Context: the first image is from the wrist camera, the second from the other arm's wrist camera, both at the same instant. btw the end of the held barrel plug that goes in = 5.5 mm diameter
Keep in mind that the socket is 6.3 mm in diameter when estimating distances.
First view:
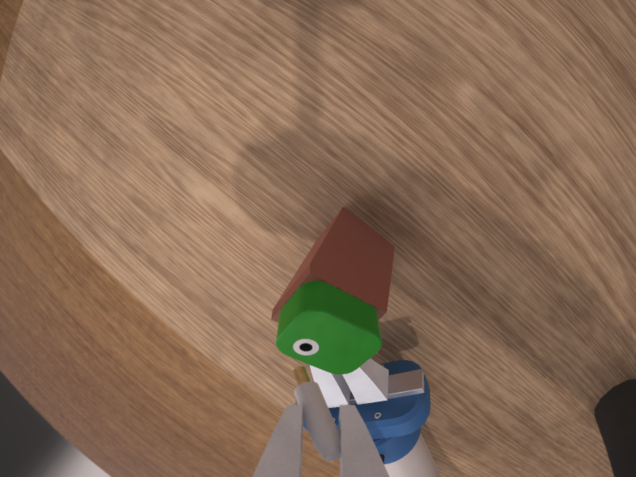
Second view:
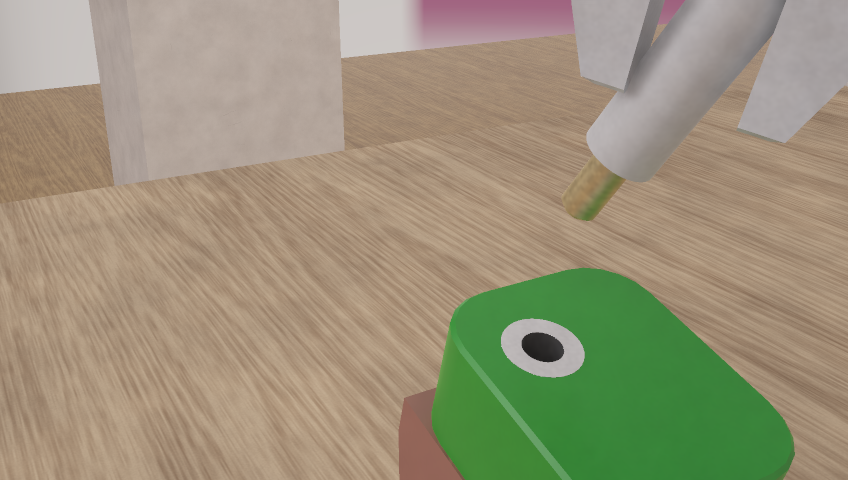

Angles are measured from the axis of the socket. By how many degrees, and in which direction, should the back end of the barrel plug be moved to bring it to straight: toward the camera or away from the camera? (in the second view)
3°, away from the camera
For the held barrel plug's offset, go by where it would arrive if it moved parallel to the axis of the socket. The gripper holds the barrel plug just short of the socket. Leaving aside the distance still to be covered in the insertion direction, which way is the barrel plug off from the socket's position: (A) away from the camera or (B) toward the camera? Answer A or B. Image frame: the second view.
A
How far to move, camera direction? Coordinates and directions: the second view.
8.0 mm toward the camera.
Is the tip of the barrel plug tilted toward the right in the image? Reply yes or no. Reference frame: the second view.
no
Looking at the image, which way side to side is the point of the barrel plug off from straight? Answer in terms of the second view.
Left
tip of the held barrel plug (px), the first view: (298, 369)
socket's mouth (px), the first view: (305, 347)
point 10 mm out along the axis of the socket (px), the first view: (305, 363)
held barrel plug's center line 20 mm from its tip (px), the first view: (313, 407)
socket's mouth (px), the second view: (542, 347)
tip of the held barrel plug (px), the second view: (575, 209)
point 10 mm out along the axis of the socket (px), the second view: (558, 293)
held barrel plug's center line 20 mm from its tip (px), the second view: (660, 102)
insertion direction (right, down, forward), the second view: [-0.14, 0.80, 0.58]
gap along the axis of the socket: 18.7 mm
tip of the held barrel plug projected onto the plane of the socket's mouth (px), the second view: (546, 312)
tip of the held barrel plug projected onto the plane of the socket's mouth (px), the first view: (300, 336)
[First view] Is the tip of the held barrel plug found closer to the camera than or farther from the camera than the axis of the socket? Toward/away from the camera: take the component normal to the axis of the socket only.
closer
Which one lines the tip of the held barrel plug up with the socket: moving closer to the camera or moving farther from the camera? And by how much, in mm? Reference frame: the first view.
7.6 mm farther
